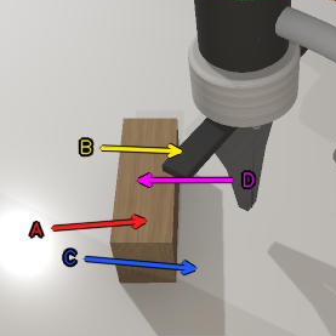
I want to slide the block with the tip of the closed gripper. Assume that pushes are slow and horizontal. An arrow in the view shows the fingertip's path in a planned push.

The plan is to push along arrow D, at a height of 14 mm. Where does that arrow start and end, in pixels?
From (231, 179) to (140, 180)

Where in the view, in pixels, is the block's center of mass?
(149, 198)

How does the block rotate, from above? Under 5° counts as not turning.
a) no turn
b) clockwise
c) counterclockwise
c
